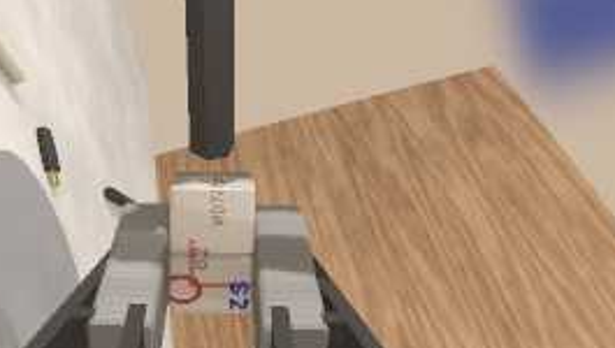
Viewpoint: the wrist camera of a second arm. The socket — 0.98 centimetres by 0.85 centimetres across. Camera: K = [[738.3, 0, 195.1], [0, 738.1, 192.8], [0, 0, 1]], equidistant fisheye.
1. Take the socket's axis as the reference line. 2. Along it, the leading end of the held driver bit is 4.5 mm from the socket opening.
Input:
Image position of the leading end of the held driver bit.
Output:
(212, 150)
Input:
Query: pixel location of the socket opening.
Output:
(212, 179)
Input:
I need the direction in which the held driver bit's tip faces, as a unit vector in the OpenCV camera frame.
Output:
[0.02, 0.83, 0.56]
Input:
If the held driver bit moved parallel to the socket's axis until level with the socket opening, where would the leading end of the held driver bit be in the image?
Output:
(211, 172)
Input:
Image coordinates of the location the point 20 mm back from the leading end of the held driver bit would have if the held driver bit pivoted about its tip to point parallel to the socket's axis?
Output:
(213, 48)
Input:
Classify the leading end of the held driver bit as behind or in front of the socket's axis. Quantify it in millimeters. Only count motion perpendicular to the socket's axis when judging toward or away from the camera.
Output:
Unclear from this view: probably between 0.0 mm and 11.0 mm behind. A closer look or another angle would help.
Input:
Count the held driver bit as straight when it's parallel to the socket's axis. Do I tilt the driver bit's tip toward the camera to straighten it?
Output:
Yes.
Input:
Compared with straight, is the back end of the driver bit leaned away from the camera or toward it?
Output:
Toward the camera
